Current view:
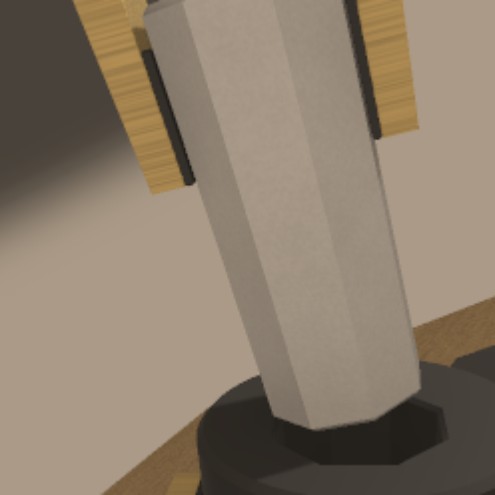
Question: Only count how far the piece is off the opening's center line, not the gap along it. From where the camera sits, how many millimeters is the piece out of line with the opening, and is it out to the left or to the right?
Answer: 2.1 mm, to the left

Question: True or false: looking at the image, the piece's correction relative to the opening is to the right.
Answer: True

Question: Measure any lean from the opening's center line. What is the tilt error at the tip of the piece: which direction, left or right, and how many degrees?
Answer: Right, 12.7°

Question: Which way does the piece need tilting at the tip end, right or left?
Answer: Left

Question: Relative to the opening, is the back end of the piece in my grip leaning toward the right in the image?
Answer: No

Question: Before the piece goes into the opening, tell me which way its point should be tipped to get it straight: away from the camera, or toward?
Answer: Toward

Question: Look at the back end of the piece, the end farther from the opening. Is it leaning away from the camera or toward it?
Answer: Toward it

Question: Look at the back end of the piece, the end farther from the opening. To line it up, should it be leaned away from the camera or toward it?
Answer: Away

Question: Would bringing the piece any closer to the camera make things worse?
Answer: No

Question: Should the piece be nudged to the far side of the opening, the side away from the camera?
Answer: No
